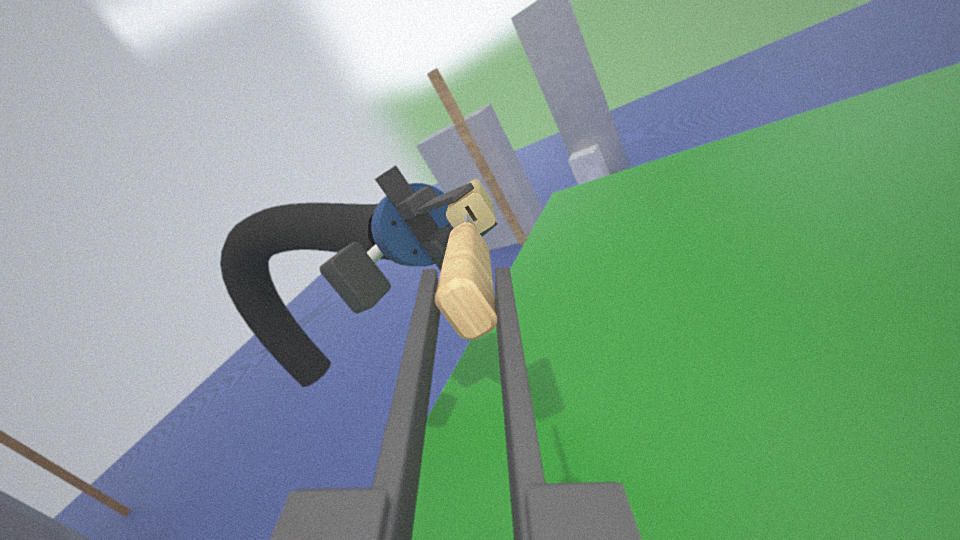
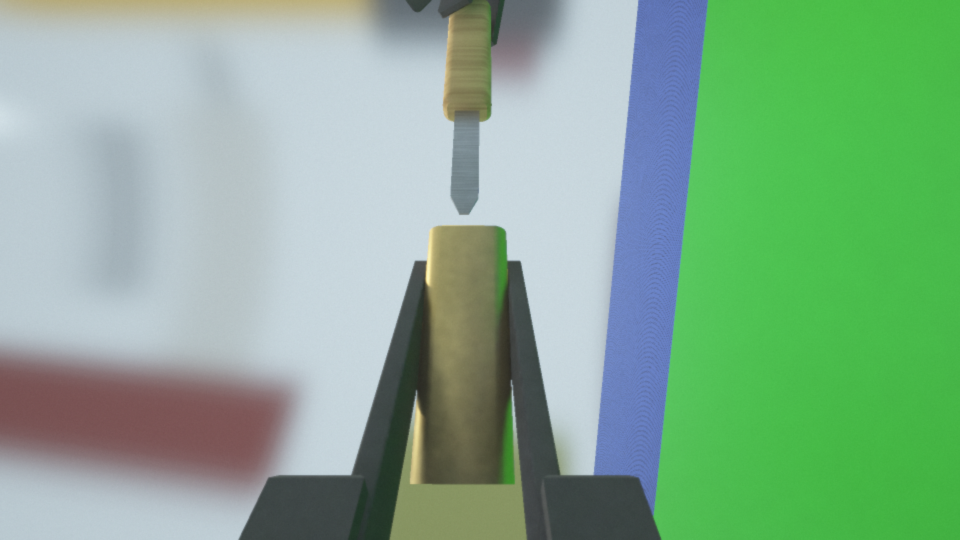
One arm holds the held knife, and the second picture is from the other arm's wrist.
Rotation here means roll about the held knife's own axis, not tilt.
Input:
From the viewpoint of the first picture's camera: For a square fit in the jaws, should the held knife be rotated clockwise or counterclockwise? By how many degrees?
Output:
Clockwise, 31°
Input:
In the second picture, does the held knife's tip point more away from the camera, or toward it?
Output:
Toward
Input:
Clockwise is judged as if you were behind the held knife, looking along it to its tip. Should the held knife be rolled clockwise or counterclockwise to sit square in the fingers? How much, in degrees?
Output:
Clockwise, 31°
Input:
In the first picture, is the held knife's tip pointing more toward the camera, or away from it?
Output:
Away
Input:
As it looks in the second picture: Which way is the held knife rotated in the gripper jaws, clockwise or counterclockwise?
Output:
Clockwise
